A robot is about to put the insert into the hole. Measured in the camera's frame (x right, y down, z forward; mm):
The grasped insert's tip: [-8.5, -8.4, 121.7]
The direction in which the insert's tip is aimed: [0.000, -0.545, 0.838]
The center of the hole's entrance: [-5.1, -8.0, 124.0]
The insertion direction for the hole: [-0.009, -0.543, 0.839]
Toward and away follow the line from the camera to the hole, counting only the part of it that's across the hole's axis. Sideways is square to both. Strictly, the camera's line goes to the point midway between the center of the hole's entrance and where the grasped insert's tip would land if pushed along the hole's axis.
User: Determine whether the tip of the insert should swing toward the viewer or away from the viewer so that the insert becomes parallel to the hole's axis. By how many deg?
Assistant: 0 deg

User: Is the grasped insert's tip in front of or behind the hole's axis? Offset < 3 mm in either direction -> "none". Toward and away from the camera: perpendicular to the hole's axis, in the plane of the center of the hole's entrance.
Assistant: none

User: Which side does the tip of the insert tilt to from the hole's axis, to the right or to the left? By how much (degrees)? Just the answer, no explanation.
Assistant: 0 deg

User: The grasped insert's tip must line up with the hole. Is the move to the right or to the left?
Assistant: Right
